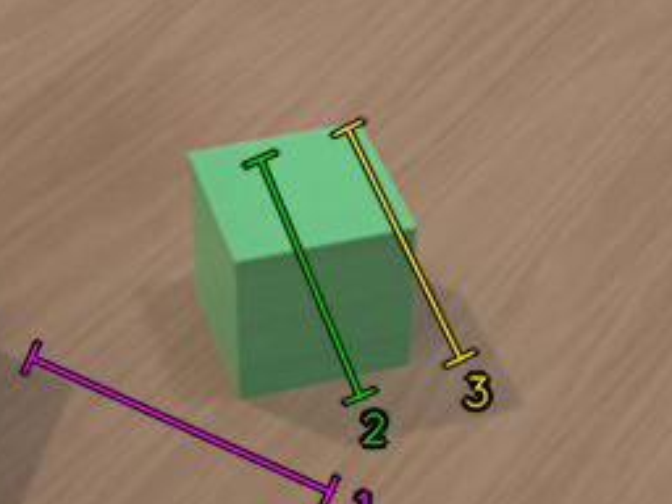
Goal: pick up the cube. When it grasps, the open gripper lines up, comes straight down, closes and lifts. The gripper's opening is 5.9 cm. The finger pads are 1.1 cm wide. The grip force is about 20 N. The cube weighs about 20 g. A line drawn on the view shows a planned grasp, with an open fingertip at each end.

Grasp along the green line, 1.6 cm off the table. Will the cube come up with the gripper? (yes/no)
yes
